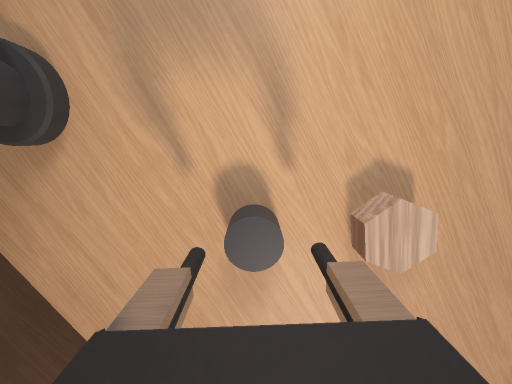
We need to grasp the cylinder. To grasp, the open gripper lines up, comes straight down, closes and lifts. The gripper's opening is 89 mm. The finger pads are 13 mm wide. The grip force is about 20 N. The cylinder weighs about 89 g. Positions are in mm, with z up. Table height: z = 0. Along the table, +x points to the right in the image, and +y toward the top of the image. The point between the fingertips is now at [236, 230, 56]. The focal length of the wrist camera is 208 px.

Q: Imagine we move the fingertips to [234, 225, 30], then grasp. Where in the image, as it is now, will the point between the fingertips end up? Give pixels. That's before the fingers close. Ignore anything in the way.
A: [256, 241]

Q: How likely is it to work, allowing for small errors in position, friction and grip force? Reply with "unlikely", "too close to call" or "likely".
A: likely

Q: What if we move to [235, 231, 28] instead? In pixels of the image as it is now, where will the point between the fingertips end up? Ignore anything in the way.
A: [256, 235]

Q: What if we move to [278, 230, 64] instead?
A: [309, 254]
